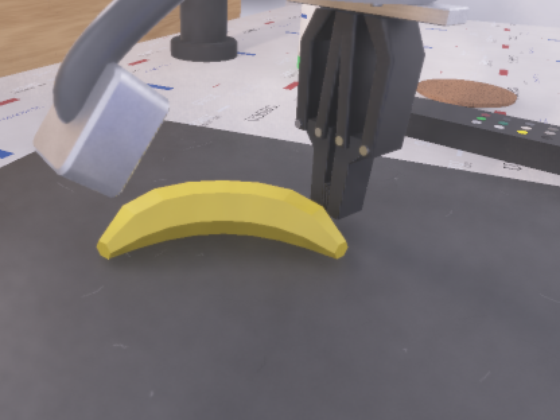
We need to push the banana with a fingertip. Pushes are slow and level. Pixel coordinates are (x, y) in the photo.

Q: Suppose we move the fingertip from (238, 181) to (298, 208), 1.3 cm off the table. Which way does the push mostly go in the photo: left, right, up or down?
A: right

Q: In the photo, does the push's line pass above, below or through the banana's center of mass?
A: Above it

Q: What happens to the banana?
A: It slides, and turns clockwise by about 15° (seen from above).
